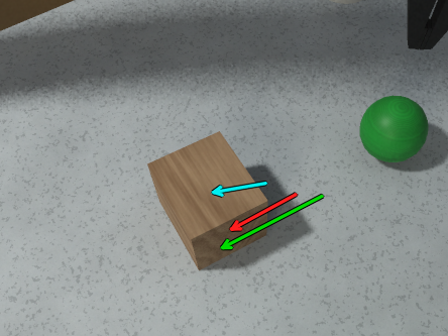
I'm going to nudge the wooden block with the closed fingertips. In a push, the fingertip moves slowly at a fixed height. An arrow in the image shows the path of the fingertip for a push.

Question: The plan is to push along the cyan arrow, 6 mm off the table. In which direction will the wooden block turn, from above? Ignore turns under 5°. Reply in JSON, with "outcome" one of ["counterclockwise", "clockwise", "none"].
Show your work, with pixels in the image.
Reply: The push goes from (265, 183) to (213, 192).
In the image, it goes mostly left.
The center of mass is at (209, 201). Projected to the push's height, it's at (211, 213).
The push's line passes above the center of mass.
Pushing left, above the center of mass, turns it counterclockwise.
Answer: {"outcome": "counterclockwise"}
